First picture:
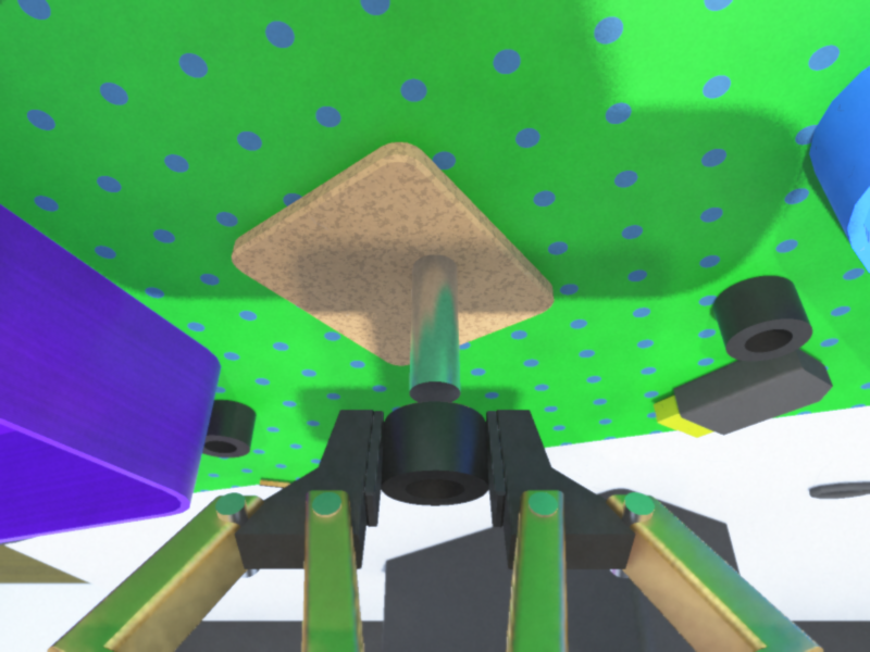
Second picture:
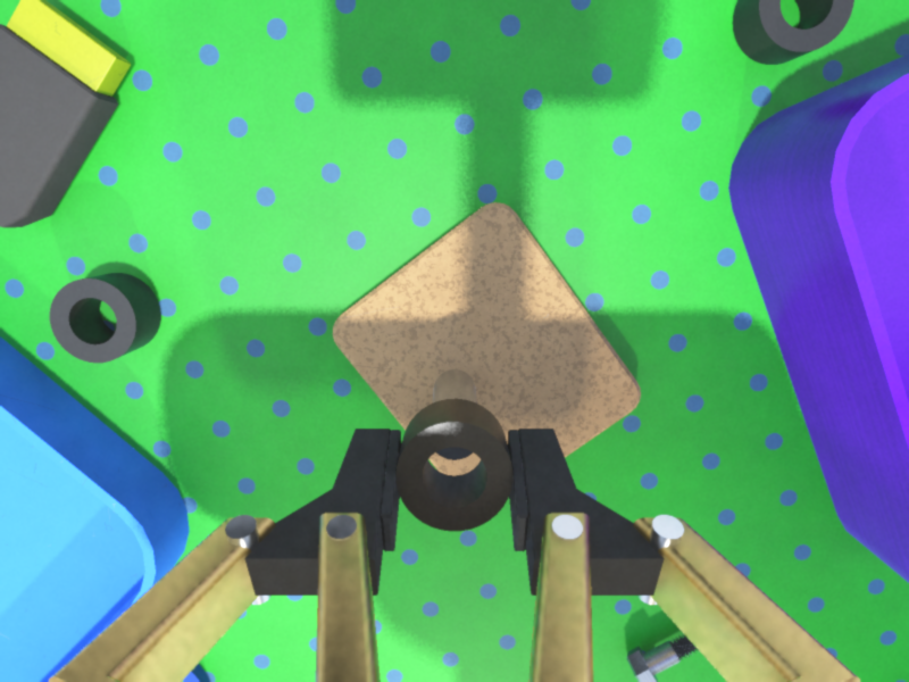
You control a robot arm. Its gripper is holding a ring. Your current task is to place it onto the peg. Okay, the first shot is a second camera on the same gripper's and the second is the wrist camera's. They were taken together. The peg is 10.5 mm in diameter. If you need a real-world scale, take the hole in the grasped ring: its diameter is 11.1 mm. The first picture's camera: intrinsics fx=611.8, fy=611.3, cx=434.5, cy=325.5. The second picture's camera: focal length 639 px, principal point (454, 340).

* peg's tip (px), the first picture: (434, 393)
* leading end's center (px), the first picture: (435, 423)
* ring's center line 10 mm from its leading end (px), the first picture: (435, 471)
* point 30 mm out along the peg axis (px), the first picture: (434, 545)
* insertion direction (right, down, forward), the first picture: [0.00, -0.83, 0.56]
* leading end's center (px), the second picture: (454, 448)
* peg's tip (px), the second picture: (454, 435)
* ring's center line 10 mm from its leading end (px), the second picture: (454, 469)
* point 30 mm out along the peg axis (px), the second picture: (454, 504)
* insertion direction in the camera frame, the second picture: [0.00, -0.21, 0.98]
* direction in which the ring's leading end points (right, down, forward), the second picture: [0.00, -0.21, 0.98]
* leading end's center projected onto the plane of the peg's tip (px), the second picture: (454, 436)
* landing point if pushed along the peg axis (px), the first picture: (435, 393)
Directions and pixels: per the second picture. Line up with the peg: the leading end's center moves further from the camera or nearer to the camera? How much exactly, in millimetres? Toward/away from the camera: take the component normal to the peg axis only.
0 mm
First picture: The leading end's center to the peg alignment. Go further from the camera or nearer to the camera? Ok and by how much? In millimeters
0 mm
